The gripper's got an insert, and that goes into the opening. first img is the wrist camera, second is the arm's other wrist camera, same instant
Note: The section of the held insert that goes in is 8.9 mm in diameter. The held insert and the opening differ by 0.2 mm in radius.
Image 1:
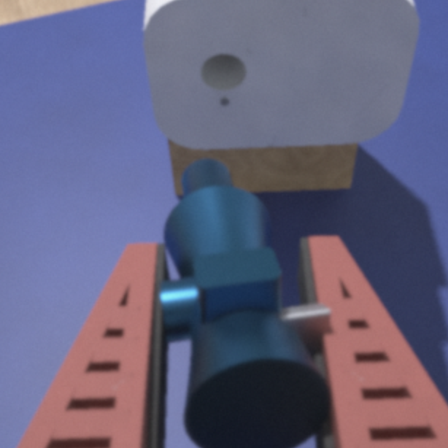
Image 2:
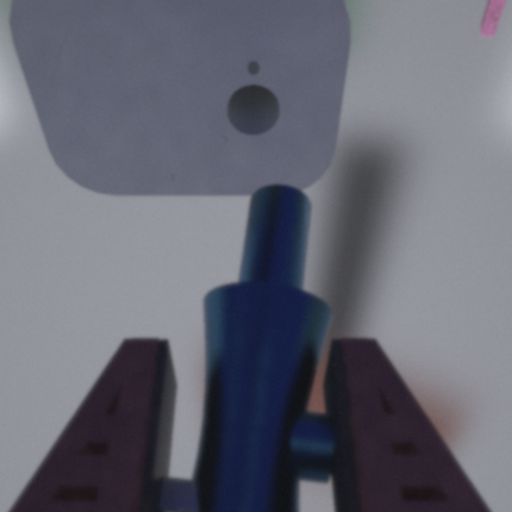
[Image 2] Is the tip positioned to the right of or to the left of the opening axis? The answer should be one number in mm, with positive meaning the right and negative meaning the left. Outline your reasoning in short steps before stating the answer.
Tip at (280, 202), opening at (253, 110)
Gap along the axis ≈ 27.3 mm
Pushed straight in, it lands at (275, 100)
Its miss has a component of 22.6 px to the right
Scale that way ≈ 5.79 px/mm
Offset = 22.6 / 5.79 = 3.9 mm
=> 3.9
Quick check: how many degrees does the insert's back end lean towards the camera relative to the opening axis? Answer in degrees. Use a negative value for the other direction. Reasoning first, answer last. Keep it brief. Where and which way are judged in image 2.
If it were straight, the insert would be seen about 38° from end-on
It's seen about 55° from end-on
Its back end leans 55 - 38 = 17° further from the camera, so its tip points nearer to the camera
=> -17
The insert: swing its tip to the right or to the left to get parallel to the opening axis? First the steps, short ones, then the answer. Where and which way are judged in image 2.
Tip at (280, 202)
30 mm back along its center line: (255, 406)
If it were straight, that would be at (290, 377)
The difference has a component of 35.4 px to the left
At about 8.53 px/mm, that's 35.4 / 8.53 = 4.2 mm
Its back end leans asin(4.2 / 30) = 8° that way, so its tip points to the right
=> left
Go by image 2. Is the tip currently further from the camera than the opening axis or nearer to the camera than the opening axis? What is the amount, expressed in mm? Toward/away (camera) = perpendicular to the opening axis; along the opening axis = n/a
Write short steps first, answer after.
Image 2: tip at (280, 202), opening at (253, 110)
Image 1: tip at (205, 179), opening at (223, 72)
Let g be the gap along the axis, d the offset away from image 2's camera, and s the offset to the right in image 2
s ≈ 3.9 mm
In image 2 it looks 11.9 mm out along the axis: 0.5 g + 0.87 d - 0.03 s = 11.9
In image 1 it looks 18.5 mm out along the axis: 0.62 g - 0.78 d + 0.04 s = 18.5
Solving: g = 27.3 mm, d = -1.9 mm
=> 1.9 mm nearer
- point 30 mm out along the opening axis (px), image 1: (227, 182)
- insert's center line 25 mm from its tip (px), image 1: (224, 263)
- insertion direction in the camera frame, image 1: [-0.02, -0.78, 0.63]
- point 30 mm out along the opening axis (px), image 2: (254, 225)
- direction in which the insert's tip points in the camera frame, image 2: [0.12, -0.94, 0.32]
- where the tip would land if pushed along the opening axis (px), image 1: (205, 80)
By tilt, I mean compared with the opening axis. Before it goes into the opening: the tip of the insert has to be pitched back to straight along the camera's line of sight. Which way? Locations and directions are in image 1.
Toward the lens
